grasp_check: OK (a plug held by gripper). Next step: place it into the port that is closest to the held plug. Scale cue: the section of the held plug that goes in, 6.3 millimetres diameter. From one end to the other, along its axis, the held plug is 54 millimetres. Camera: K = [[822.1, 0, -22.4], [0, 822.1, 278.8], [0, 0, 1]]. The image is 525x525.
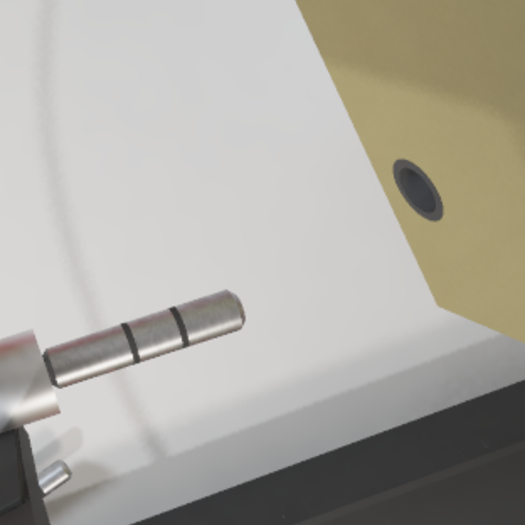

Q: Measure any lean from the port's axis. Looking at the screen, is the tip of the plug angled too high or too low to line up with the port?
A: Too low

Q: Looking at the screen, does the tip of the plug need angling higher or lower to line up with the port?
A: Higher

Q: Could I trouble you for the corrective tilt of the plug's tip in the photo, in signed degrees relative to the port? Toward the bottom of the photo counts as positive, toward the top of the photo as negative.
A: -12°

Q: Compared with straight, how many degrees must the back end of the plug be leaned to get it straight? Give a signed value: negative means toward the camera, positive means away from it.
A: +4°

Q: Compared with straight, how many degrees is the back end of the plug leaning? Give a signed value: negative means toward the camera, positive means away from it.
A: -4°

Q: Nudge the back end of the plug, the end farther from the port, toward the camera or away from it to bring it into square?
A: Away from it

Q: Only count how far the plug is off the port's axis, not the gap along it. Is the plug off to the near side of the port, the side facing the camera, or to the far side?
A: far

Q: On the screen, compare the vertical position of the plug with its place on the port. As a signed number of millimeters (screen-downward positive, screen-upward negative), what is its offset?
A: +1.8 mm
